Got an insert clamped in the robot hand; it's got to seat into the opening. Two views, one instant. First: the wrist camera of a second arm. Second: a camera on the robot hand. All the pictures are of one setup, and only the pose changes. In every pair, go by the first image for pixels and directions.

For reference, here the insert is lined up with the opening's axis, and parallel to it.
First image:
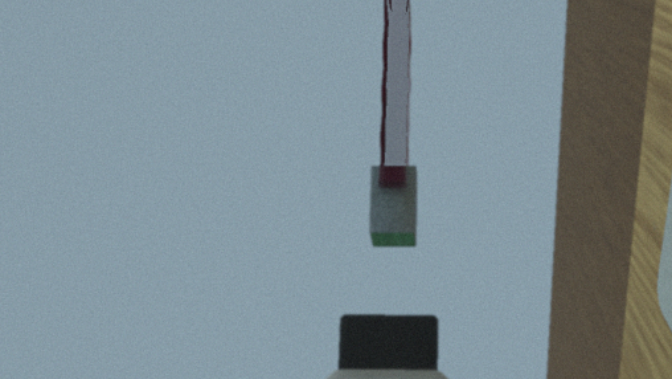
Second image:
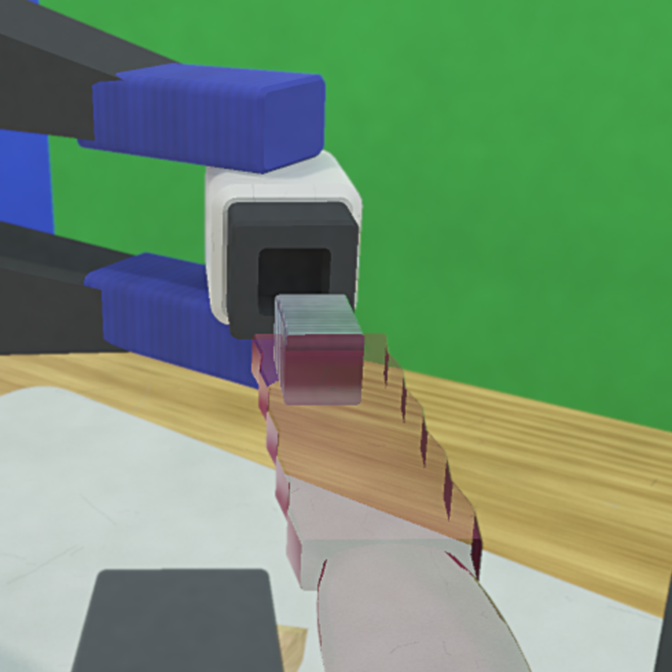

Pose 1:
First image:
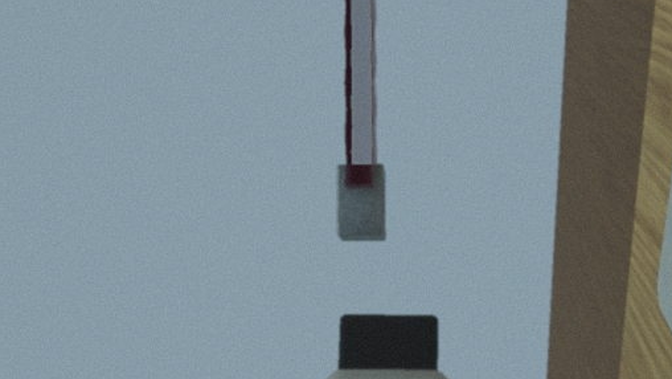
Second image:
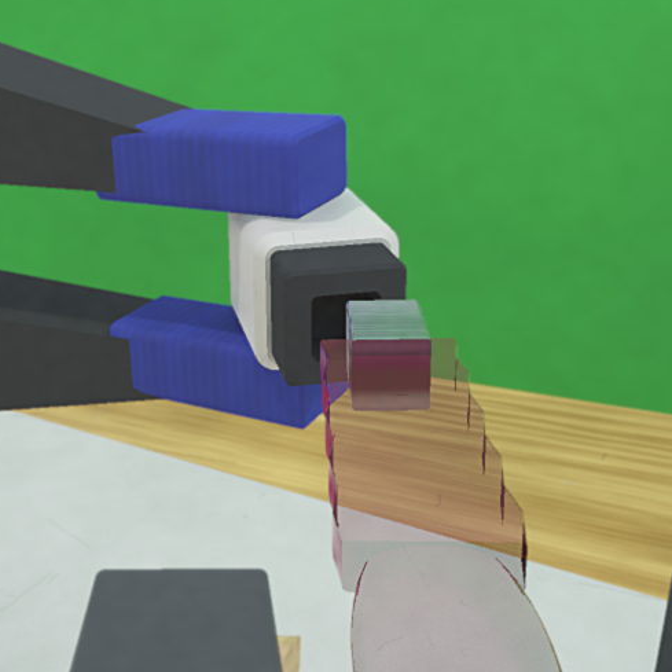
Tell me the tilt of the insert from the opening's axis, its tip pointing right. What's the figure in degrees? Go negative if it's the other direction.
1.9
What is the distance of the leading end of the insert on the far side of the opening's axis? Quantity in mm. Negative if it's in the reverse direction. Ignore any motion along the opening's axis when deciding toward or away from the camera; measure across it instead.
0
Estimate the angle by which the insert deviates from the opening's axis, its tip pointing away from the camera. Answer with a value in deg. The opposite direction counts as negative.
11.9
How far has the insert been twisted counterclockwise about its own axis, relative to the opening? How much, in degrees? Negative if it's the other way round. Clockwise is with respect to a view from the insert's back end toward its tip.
0.4
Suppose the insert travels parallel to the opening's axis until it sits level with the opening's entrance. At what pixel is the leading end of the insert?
[359, 325]
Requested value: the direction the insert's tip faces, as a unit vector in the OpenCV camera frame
[0.01, 1.00, -0.03]

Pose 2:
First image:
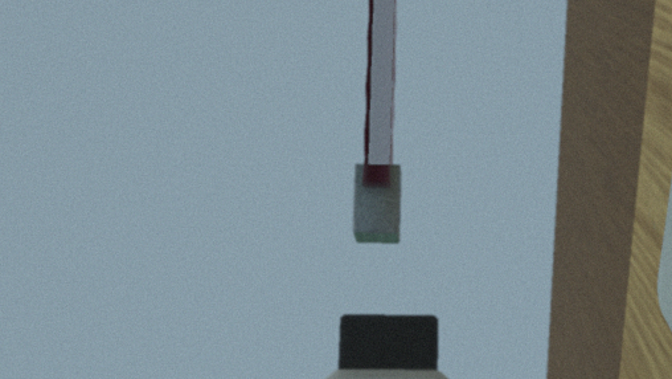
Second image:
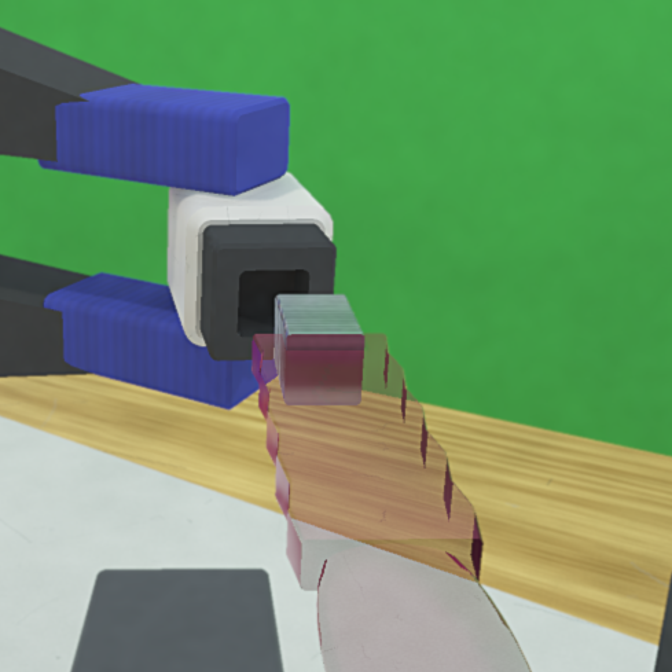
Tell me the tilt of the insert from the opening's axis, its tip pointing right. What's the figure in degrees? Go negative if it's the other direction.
-0.2
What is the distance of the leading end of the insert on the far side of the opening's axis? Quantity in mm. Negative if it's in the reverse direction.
1
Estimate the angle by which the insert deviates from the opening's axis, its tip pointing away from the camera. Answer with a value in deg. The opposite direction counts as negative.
6.0
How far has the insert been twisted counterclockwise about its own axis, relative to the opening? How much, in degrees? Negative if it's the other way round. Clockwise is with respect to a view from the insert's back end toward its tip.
1.2
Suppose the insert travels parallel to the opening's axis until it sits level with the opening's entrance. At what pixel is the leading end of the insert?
[374, 326]
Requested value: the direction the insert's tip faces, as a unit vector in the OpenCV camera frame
[-0.02, 0.99, -0.14]

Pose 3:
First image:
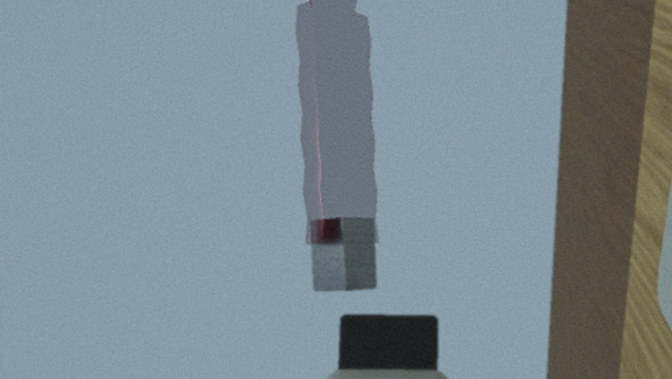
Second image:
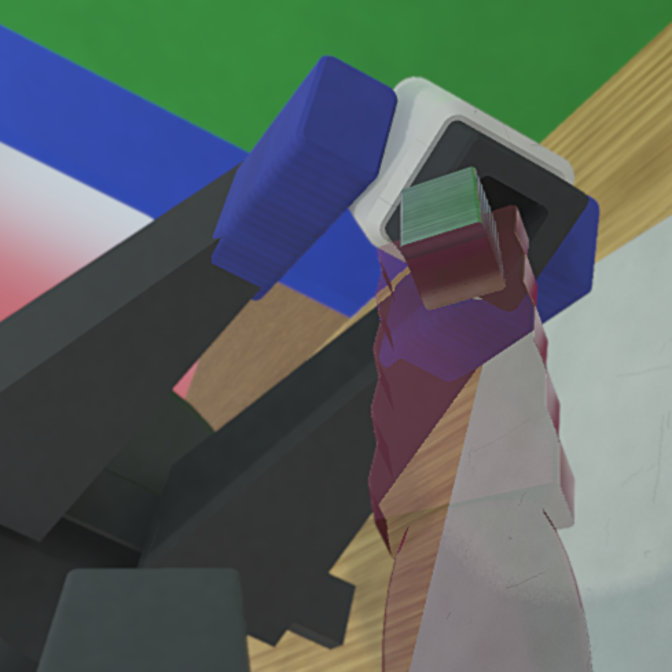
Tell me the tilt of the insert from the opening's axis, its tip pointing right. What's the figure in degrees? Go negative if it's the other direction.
4.1
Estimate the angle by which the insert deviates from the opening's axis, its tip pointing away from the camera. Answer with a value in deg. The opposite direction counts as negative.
17.5
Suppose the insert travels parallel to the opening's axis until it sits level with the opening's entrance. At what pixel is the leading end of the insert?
[344, 324]
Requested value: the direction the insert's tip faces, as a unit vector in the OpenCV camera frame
[0.04, 1.00, 0.07]

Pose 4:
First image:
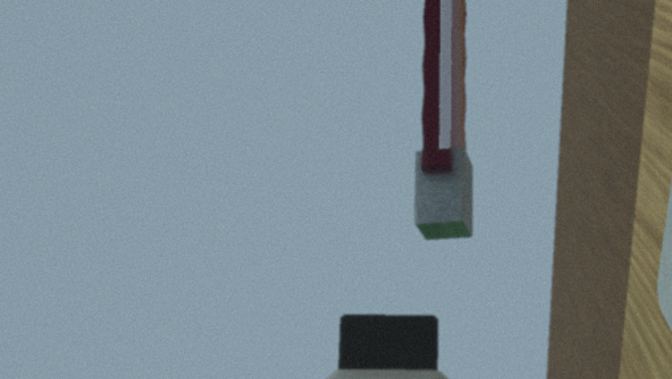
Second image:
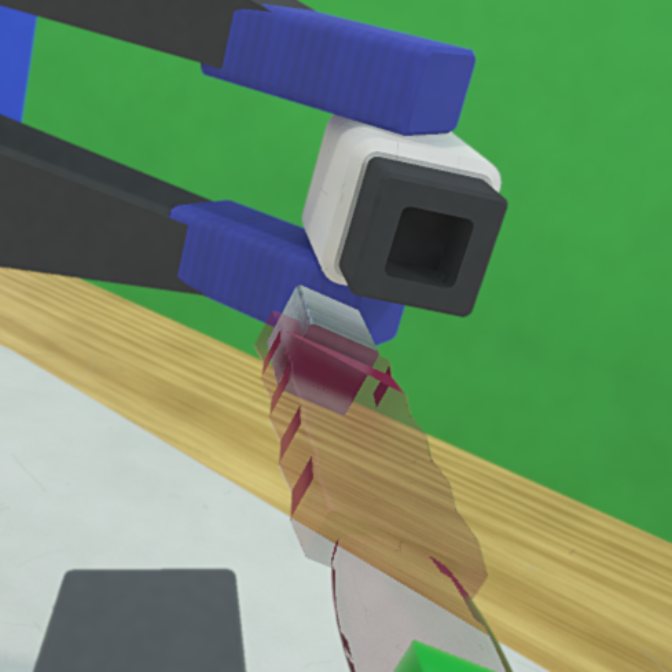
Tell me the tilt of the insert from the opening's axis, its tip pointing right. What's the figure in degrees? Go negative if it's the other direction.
0.0
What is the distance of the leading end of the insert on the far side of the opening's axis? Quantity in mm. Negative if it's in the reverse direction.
-10
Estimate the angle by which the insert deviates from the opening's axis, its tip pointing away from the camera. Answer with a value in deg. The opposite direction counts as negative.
0.0
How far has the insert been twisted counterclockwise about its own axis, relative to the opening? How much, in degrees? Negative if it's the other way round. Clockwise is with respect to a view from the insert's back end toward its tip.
-12.2
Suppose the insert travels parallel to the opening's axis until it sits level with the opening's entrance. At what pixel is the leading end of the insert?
[443, 304]
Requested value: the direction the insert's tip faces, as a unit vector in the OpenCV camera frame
[-0.01, 0.97, -0.24]

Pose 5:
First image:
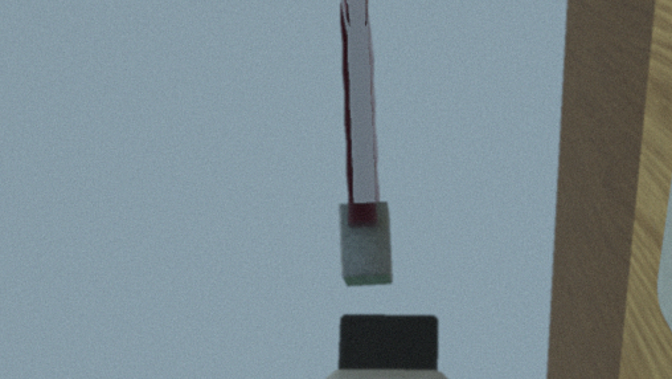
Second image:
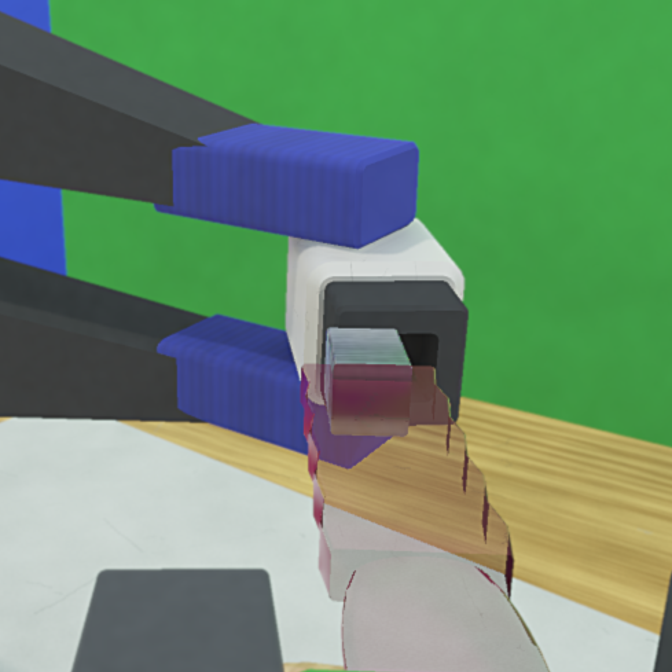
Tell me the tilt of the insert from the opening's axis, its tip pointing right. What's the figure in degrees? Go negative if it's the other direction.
4.0
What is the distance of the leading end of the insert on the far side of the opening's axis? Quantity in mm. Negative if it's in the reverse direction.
-4
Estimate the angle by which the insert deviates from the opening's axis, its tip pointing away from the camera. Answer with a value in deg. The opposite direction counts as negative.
4.3
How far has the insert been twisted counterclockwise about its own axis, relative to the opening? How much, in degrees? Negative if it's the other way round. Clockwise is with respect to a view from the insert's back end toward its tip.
0.0
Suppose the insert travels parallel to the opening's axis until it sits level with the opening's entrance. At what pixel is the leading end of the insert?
[366, 316]
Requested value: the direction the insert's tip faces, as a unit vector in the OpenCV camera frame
[0.05, 0.99, -0.16]
